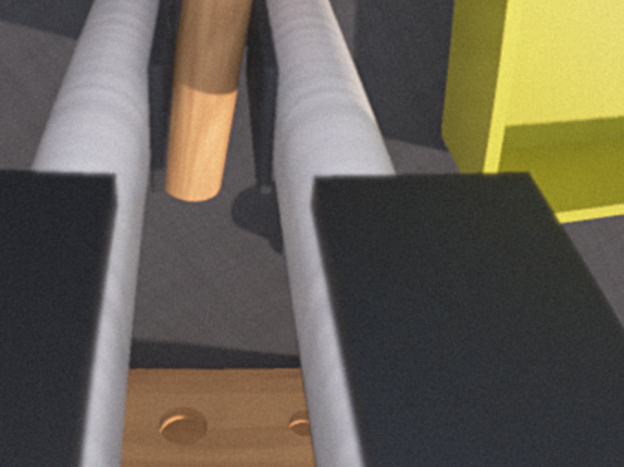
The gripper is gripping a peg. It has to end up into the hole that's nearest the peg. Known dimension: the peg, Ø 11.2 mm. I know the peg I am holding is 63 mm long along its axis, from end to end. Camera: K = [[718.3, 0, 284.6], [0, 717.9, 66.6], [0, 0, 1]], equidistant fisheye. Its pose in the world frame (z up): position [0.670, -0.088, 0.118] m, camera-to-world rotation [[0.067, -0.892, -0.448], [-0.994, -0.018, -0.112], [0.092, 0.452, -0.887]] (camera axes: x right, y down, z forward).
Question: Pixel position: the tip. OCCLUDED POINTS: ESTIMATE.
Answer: (190, 181)
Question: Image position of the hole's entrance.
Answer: (183, 425)
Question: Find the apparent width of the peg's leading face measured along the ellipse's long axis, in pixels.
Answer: 61 px
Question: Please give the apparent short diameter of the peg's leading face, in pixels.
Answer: 38 px
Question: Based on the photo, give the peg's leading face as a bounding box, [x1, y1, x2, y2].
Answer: [160, 162, 220, 201]
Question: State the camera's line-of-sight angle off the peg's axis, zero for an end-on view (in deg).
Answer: 51°
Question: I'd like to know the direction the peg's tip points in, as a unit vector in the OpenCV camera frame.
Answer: [-0.18, 0.86, 0.48]
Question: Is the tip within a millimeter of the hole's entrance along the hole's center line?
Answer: No
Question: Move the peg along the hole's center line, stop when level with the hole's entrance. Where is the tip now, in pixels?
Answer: (194, 402)
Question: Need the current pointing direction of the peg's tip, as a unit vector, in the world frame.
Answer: [-0.99, 0.11, -0.05]
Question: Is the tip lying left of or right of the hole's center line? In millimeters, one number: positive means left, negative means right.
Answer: -3
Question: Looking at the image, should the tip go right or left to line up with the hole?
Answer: Left
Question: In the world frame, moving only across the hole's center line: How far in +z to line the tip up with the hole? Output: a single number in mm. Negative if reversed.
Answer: 7
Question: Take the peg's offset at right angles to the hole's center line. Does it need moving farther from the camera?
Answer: No.
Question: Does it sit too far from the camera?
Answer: Yes.
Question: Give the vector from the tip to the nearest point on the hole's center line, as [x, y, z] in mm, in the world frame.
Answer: [0.0, 2.7, 7.0]
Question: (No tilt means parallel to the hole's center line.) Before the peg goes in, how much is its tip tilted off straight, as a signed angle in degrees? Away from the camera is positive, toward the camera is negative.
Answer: +3°
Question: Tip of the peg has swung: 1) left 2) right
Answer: 1
